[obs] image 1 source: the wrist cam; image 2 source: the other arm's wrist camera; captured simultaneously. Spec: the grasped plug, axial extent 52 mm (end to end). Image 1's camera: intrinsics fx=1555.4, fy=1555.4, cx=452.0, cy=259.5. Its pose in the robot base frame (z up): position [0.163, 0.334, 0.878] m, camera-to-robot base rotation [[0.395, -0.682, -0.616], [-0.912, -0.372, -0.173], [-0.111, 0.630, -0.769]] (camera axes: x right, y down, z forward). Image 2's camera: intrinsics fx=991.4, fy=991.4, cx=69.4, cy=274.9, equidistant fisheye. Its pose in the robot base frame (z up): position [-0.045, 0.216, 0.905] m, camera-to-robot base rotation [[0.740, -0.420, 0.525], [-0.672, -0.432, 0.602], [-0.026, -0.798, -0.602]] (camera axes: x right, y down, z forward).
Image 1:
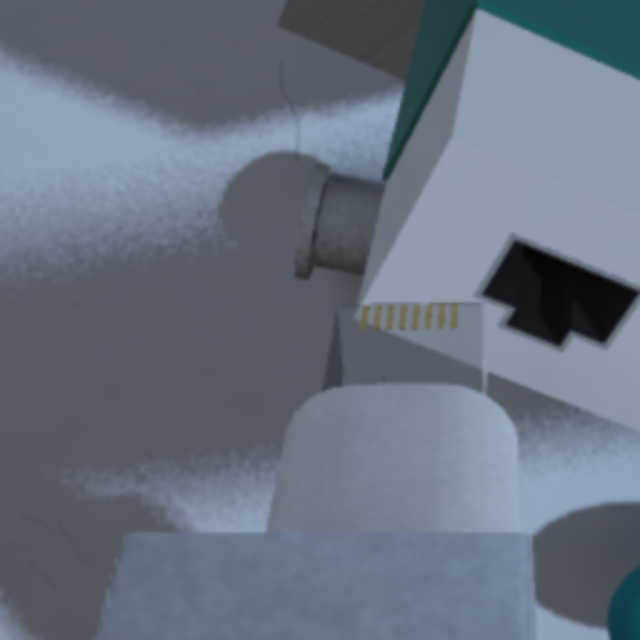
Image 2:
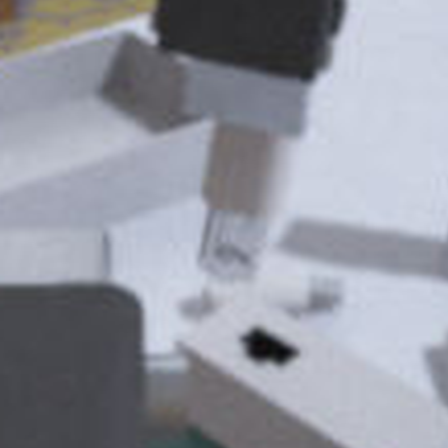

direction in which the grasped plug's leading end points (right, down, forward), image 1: [0.03, -0.50, 0.87]
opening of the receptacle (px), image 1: (560, 292)
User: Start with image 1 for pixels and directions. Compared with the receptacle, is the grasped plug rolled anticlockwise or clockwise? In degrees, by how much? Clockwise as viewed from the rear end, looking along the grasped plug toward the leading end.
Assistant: 27° anticlockwise
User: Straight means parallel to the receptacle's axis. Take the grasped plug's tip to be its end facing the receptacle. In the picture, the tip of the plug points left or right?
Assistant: left
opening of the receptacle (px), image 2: (269, 346)
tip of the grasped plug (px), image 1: (413, 337)
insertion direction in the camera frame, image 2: [0.03, 0.80, 0.60]
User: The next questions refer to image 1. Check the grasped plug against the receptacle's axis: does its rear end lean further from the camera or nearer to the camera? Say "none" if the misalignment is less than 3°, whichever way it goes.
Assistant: nearer
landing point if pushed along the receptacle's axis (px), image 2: (223, 318)
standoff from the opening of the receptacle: 12 mm
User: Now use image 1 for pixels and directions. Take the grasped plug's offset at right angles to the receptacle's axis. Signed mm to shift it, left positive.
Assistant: -12 mm
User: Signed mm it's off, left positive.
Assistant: 12 mm
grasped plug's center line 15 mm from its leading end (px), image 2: (242, 204)
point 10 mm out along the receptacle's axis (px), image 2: (274, 307)
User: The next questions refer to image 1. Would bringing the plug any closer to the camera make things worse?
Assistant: Yes
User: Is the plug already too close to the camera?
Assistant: Yes
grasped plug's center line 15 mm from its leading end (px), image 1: (402, 450)
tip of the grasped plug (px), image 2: (227, 271)
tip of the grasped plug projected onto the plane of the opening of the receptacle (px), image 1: (432, 240)
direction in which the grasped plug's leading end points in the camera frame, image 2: [-0.11, 0.86, 0.50]
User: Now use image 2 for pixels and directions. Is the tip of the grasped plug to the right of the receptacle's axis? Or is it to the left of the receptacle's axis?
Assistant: left
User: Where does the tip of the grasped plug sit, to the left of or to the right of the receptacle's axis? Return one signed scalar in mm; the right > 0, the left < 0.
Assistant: -10
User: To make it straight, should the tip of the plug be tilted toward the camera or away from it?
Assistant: The tip should be tilted 8° away from the camera.
